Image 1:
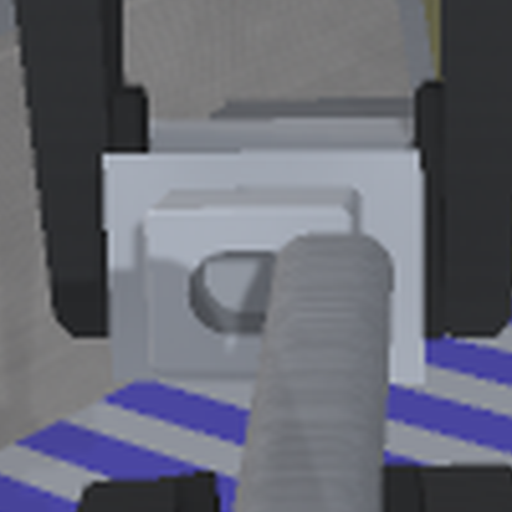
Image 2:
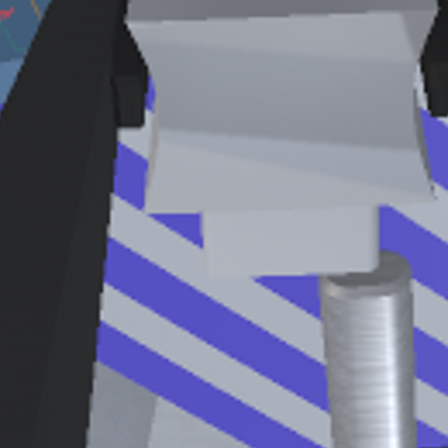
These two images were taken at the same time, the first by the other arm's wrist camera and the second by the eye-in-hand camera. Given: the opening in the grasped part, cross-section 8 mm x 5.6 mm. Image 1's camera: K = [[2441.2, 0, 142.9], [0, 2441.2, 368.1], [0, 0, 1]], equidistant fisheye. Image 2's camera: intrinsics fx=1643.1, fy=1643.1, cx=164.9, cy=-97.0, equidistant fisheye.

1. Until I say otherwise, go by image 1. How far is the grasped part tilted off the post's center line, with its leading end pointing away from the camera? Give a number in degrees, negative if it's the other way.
-9.4

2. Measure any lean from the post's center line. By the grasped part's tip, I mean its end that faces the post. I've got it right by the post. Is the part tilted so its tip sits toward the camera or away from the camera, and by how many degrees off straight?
Tip toward the camera, 9.4°

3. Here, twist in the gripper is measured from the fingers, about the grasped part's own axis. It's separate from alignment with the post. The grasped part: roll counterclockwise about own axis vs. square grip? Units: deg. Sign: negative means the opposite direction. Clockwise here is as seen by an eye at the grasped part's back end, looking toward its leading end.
0.0

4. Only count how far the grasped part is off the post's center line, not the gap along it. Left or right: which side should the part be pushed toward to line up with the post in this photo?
right

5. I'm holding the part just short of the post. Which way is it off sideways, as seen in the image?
Left.

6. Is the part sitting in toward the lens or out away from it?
out

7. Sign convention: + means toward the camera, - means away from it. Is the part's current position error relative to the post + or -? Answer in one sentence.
The error is -.

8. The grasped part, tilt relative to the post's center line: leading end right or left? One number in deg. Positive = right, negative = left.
-4.5

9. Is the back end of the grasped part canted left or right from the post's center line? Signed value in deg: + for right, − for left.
4.5

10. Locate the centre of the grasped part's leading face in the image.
(248, 293)

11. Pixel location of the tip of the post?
(334, 267)

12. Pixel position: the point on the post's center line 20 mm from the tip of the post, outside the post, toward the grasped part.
(345, 165)

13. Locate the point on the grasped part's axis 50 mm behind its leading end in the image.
(323, 171)

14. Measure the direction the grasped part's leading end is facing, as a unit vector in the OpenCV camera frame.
[-0.17, 0.24, -0.96]

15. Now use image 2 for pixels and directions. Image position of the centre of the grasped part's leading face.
(290, 236)

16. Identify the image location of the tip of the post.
(364, 268)

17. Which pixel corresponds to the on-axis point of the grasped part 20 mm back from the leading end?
(282, 19)

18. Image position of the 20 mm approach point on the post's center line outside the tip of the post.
(352, 81)

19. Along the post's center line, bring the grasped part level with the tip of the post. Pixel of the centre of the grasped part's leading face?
(292, 252)

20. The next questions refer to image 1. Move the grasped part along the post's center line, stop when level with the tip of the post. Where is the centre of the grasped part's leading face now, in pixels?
(246, 304)
